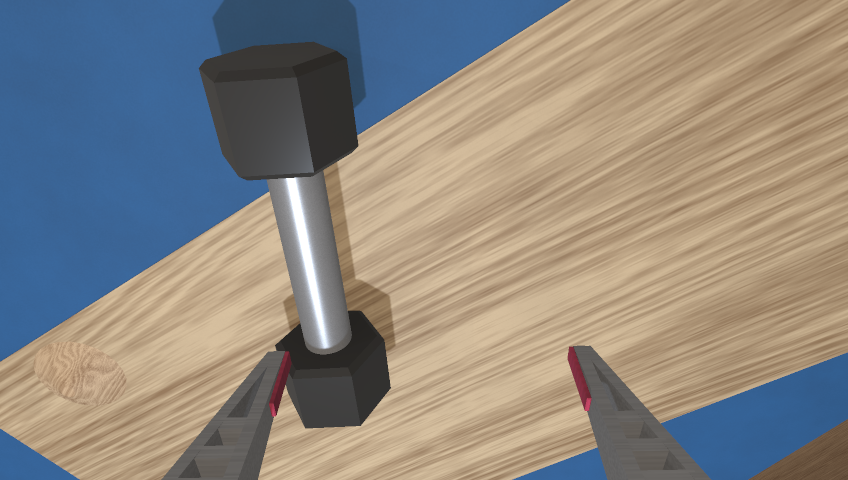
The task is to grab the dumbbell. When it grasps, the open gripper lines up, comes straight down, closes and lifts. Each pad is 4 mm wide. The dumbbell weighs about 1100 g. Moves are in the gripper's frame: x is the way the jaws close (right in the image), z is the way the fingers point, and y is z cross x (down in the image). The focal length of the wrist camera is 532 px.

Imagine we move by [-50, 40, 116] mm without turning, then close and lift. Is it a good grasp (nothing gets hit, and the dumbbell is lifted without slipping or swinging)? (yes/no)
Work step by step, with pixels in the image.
Open fingertips: [248, 248] and [390, 245]
Their height above the table: 22 mm
Way in: clear.
The fingers overlap it by 15 mm from their tips.
Width at the pads: 24 mm
Once gripped, the pads press on it head-on.
Weight: about 1100 g
Center of mass: [312, 256], 4 mm horizontally from the middle of where it's gripped
The pads can hold that.
Answer: yes
